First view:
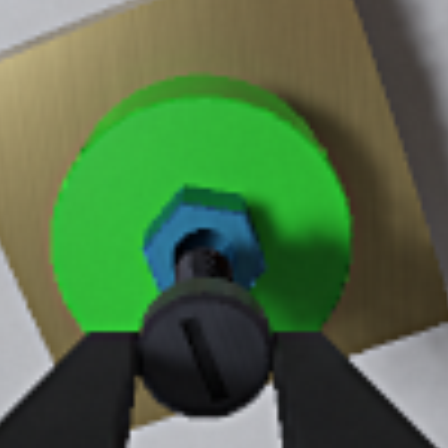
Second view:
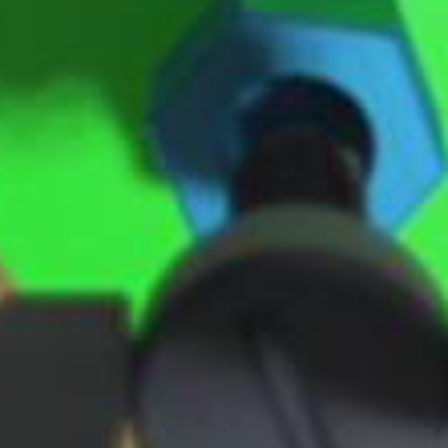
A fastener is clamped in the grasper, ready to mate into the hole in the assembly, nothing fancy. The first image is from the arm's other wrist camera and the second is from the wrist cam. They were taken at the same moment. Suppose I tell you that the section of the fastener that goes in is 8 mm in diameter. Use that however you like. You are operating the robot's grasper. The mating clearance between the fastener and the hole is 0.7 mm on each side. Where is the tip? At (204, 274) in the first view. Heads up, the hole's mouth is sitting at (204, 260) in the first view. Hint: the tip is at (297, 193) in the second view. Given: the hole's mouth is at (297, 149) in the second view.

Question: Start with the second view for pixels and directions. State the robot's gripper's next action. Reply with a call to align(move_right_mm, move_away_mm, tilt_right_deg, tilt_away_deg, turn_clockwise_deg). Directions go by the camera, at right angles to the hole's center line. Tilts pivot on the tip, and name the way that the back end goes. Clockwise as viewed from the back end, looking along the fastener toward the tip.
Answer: align(0.0, -0.2, 0, 0, 0)
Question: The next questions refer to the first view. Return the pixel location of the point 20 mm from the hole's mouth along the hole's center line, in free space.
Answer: (204, 309)
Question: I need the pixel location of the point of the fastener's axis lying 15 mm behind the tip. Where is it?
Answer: (204, 313)
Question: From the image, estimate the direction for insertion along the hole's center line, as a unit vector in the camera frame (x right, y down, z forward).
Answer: [0.00, -0.37, 0.93]
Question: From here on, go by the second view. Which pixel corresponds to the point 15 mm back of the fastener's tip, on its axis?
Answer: (296, 292)
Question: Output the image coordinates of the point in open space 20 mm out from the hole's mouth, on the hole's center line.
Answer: (297, 273)
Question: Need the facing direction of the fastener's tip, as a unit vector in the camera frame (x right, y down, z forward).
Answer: [0.00, -0.37, 0.93]
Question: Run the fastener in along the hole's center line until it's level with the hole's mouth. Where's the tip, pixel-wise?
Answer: (297, 153)
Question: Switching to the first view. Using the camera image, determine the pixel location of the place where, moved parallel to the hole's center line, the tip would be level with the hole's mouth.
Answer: (204, 258)
